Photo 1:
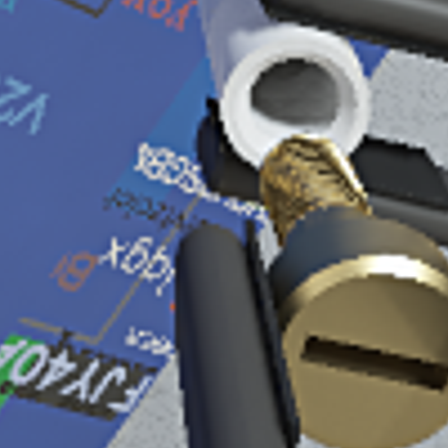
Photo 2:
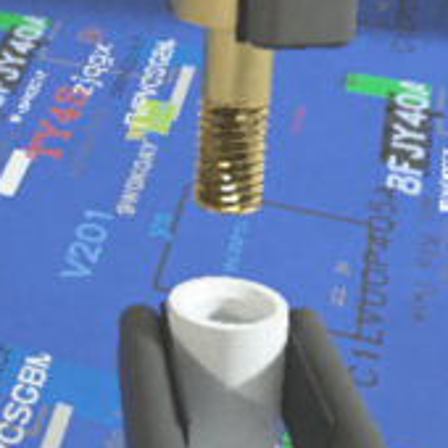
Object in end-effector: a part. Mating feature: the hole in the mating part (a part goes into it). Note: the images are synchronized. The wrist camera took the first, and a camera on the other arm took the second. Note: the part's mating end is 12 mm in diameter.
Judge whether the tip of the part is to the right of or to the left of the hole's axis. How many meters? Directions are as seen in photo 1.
Left, 0.002 m

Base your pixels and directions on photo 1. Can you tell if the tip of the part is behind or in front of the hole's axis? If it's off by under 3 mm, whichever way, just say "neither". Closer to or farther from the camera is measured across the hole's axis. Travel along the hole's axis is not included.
neither
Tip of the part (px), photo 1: [303, 173]
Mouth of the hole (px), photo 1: [296, 107]
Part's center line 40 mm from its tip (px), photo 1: [372, 351]
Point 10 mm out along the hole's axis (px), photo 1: [306, 140]
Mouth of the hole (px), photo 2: [228, 302]
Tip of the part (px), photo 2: [226, 203]
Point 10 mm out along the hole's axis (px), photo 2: [231, 248]
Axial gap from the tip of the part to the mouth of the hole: 0.018 m
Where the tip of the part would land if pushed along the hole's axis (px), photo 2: [220, 299]
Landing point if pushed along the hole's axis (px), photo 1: [285, 112]
